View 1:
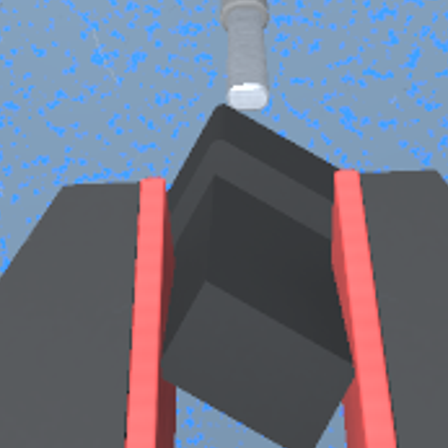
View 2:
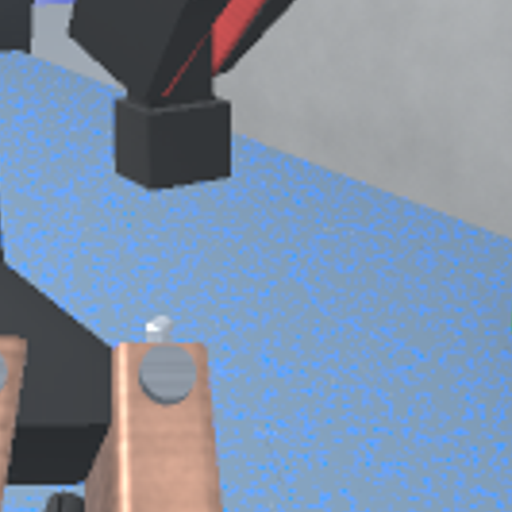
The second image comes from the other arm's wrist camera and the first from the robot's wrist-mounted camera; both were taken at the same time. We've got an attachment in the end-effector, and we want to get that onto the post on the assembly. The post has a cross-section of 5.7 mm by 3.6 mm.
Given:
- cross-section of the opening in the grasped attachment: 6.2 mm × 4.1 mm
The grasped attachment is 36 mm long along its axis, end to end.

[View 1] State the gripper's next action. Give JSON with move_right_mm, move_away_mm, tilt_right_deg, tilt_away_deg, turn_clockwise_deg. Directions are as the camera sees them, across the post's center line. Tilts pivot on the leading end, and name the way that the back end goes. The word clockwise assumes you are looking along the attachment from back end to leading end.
{"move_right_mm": 0.0, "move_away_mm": -0.2, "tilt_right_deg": 0, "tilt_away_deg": 6, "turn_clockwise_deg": -32}
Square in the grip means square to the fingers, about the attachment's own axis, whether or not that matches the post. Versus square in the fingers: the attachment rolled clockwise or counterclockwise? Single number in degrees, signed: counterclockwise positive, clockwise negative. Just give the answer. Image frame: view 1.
-32
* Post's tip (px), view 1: x=248, y=99
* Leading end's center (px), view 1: x=252, y=194
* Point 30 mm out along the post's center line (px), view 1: x=253, y=204
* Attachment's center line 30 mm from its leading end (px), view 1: x=255, y=329
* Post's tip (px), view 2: x=160, y=321
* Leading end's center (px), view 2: x=172, y=174
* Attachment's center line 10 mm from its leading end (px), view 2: x=171, y=118
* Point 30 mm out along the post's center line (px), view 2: x=172, y=159
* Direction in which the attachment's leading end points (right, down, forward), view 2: [0.02, 0.99, 0.15]
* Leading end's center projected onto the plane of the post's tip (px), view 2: x=161, y=321
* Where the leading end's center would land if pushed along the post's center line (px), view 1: x=248, y=100
